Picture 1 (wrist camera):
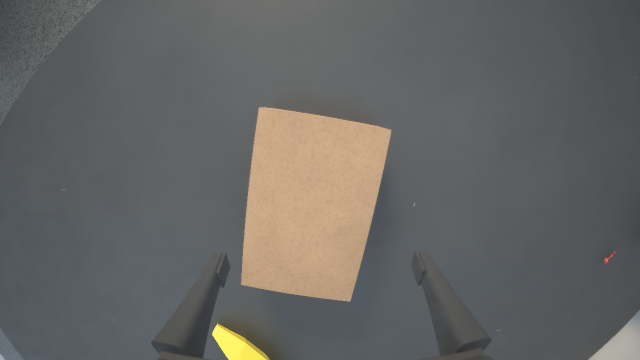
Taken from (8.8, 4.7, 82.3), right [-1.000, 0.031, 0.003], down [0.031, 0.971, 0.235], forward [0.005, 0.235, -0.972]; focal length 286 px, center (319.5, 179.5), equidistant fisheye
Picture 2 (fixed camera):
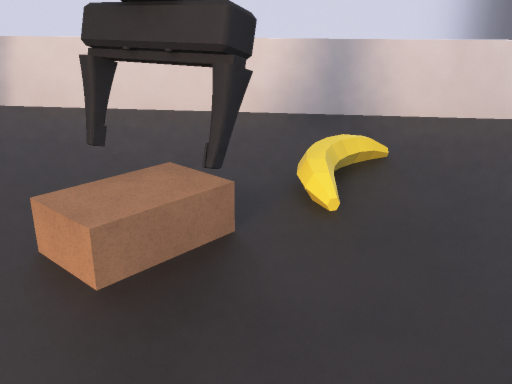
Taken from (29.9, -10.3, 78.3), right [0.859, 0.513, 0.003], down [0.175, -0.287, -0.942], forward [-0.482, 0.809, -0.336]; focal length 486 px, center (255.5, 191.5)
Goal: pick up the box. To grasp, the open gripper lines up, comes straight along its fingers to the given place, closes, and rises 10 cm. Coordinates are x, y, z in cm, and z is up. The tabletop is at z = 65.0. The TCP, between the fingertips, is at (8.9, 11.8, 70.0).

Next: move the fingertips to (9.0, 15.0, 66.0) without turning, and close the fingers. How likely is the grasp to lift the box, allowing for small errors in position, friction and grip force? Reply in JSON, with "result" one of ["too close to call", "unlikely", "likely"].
{"result": "too close to call"}
